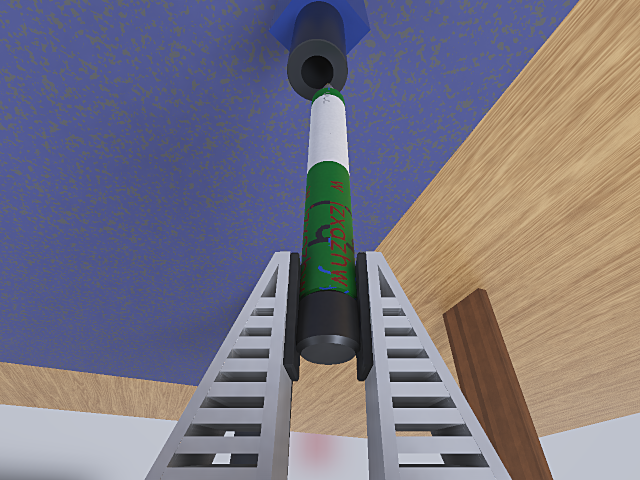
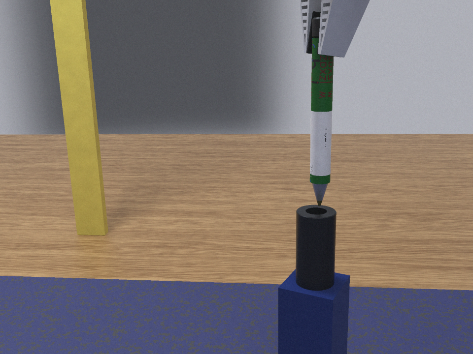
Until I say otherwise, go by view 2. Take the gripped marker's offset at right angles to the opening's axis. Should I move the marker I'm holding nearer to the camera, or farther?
I should move it nearer.
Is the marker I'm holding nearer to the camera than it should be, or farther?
It's farther than it should be.
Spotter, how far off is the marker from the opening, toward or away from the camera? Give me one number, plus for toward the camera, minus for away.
-5.4 mm
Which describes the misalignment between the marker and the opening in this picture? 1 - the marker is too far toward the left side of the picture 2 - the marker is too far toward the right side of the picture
2
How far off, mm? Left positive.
-1.8 mm
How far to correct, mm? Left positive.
1.8 mm
